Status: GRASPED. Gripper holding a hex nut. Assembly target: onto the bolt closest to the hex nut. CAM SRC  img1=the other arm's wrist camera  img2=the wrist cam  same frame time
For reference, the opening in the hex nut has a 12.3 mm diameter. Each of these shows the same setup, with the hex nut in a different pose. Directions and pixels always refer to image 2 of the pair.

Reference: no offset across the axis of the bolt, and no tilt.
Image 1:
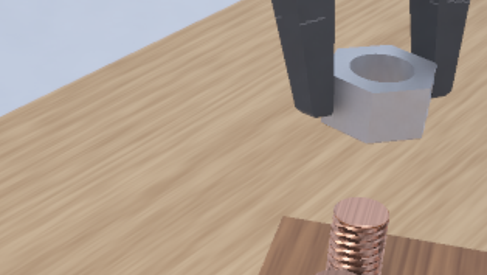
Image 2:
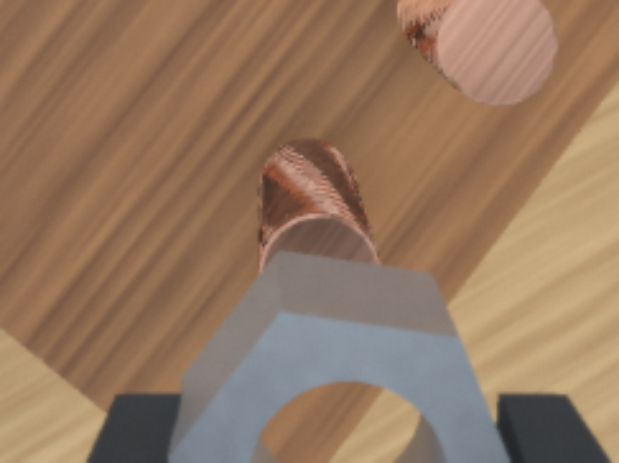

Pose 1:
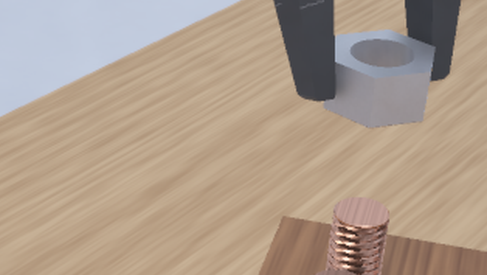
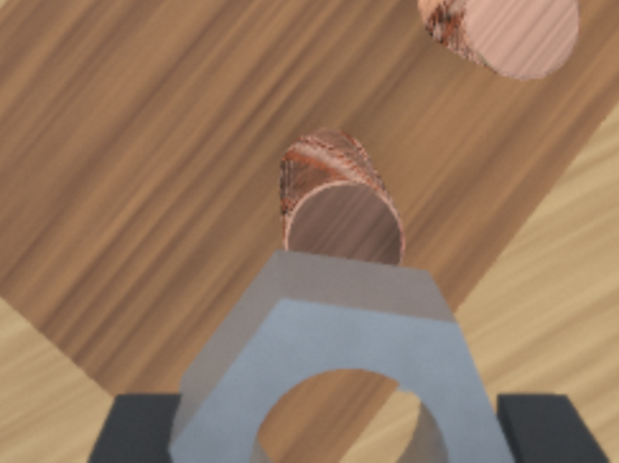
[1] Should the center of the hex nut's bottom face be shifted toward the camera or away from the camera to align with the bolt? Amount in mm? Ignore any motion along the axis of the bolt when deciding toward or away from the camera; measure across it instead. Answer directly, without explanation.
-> Toward, 3.6 mm
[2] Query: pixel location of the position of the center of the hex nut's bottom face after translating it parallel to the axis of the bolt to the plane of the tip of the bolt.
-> (317, 289)

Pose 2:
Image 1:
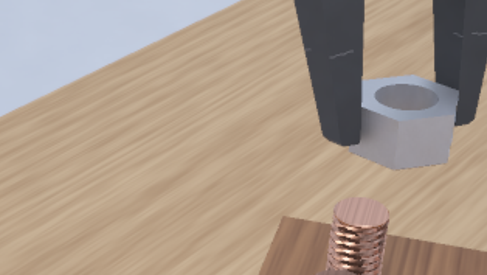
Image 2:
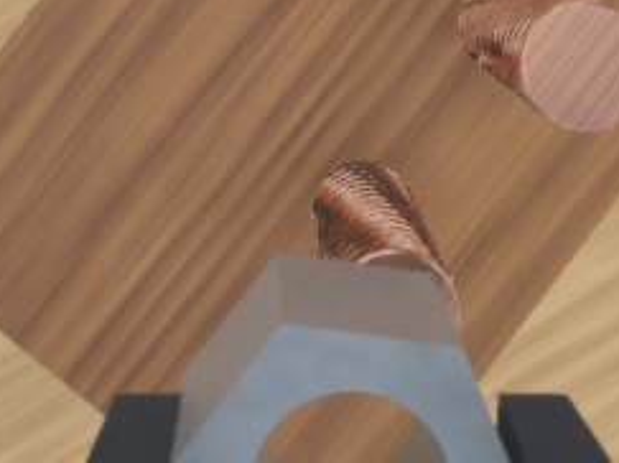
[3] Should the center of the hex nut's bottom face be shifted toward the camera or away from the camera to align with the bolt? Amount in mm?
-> Away, 2.3 mm
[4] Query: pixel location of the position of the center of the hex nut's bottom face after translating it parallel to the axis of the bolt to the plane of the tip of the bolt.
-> (322, 305)
